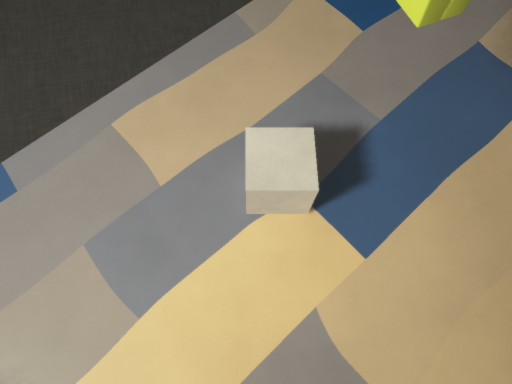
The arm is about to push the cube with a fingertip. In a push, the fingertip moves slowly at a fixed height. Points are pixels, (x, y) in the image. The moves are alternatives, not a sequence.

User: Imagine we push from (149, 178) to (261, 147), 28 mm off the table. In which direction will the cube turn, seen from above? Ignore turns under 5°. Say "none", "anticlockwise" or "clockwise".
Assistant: clockwise

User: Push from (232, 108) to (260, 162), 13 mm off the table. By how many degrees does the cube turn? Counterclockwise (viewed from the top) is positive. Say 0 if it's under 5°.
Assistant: 22

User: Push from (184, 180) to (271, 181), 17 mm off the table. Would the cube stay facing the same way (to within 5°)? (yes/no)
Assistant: no

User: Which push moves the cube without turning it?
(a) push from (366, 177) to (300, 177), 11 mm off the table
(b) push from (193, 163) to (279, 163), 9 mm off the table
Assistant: (a)
